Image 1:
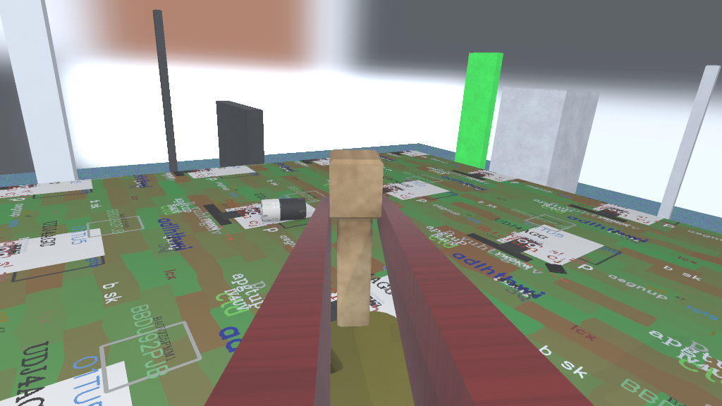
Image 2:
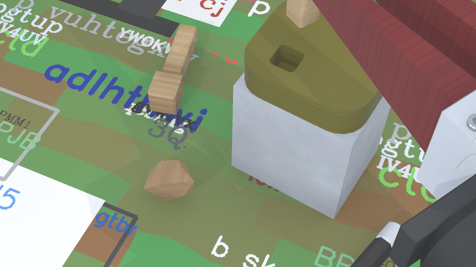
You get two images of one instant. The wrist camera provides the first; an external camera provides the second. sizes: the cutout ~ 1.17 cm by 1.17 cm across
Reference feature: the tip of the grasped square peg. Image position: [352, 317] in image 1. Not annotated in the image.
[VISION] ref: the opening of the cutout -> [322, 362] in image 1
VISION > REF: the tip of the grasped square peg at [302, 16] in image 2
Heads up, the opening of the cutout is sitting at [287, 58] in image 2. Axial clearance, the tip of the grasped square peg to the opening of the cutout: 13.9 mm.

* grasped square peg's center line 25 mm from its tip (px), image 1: [353, 250]
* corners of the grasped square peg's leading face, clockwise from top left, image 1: [338, 309], [365, 308], [368, 326], [338, 327]
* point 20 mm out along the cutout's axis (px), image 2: [289, 25]
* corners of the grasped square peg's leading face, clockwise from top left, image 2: [285, 14], [304, 4], [319, 18], [300, 28]
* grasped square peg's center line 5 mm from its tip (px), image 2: [303, 7]
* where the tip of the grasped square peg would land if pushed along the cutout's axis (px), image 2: [300, 39]
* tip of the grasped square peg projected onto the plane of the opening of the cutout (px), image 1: [353, 350]
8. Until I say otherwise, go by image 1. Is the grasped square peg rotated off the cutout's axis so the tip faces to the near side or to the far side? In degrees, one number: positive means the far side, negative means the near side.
-1
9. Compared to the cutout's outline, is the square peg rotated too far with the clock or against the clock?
with
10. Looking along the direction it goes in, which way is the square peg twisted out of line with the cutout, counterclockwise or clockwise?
It's twisted 24° clockwise out of line.
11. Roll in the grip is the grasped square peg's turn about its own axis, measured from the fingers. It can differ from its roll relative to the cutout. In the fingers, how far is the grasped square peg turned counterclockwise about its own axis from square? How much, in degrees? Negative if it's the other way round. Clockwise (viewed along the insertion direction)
0
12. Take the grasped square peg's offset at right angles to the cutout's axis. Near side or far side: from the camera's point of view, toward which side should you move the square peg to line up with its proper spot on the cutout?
Near side
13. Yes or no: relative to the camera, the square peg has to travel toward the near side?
Yes
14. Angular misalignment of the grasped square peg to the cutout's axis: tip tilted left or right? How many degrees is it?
2° left
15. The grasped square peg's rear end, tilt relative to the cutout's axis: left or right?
right
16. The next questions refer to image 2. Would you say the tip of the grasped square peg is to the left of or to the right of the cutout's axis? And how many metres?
0.005 m right
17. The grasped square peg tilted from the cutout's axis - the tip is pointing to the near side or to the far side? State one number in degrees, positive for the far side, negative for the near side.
-2
